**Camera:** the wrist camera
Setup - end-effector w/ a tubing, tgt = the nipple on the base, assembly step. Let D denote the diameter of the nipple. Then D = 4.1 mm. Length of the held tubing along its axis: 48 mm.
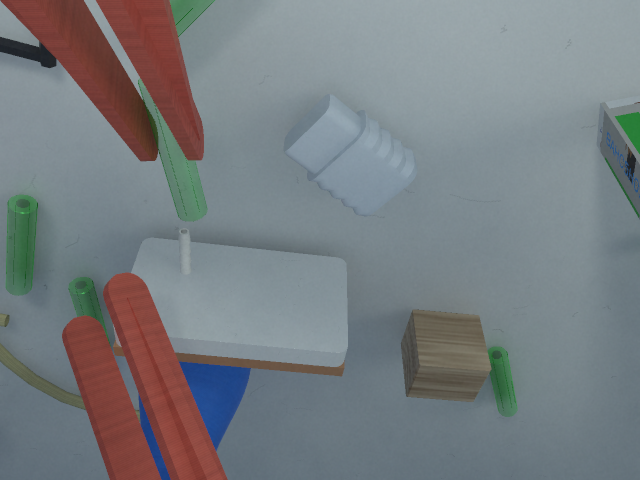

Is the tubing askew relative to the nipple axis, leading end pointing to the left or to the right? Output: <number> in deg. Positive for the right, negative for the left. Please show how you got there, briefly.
Leading end at (192, 212)
20 mm back along its center line: (179, 162)
If it were straight, that would be at (191, 162)
The difference has a component of 12.5 px to the left
At about 3.39 px/mm, that's 12.5 / 3.39 = 3.7 mm
Its rear end leans asin(3.7 / 20) = 11° that way, so its leading end points to the right
So: 11
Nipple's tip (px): (184, 231)
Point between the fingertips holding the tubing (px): (175, 147)
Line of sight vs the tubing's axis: 51°
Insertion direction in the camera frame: [-0.13, 0.72, 0.68]
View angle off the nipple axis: 47°
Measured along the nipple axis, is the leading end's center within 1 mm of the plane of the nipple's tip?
No
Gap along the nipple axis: 9.1 mm
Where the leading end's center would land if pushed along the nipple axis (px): (193, 232)
